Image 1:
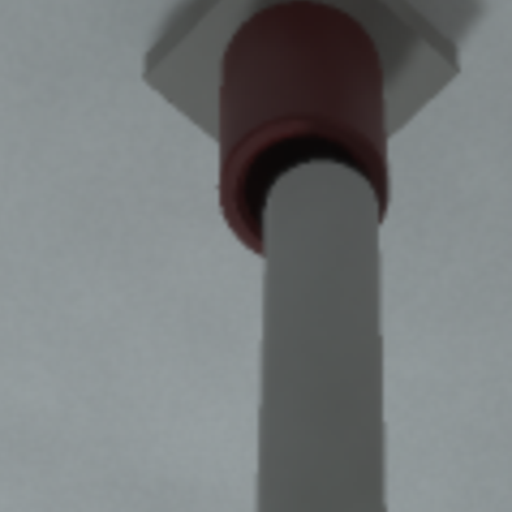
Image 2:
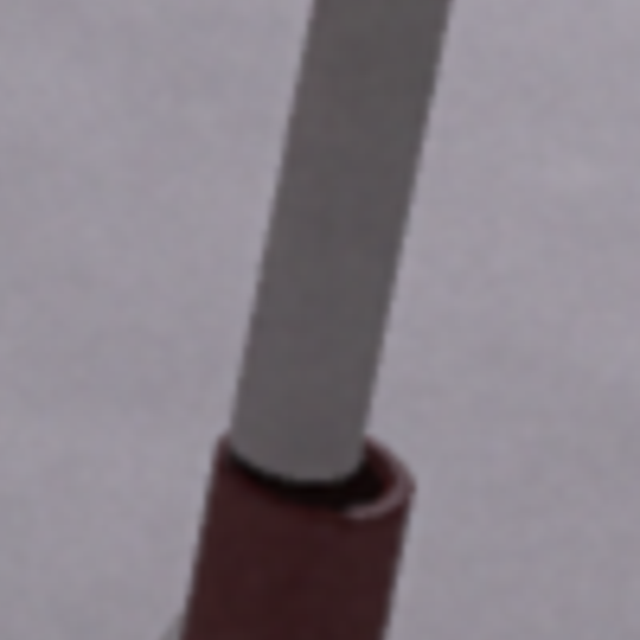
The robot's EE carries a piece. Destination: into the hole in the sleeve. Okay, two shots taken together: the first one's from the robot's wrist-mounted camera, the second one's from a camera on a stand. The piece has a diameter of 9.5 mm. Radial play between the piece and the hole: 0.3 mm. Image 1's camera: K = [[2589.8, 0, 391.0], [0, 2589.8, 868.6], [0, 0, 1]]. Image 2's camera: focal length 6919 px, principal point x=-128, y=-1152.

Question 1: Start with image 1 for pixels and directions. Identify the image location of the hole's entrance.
x=304, y=194

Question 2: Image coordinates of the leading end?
x=322, y=212

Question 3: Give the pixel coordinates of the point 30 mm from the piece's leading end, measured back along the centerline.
x=321, y=424

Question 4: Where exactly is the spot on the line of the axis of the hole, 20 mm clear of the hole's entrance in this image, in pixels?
x=307, y=326

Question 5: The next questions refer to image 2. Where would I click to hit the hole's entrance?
x=315, y=466

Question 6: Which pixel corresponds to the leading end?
x=294, y=445

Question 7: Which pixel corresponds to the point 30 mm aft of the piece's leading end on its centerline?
x=370, y=60

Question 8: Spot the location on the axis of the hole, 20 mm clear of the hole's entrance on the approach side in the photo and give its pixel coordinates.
x=362, y=214

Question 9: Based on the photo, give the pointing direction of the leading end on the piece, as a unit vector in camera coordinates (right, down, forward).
[-0.16, 0.95, 0.27]

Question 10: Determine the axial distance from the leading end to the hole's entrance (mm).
1 mm

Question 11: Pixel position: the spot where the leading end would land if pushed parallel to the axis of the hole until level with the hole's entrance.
x=291, y=461

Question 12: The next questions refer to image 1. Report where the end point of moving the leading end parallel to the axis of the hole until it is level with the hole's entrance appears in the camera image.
x=321, y=204
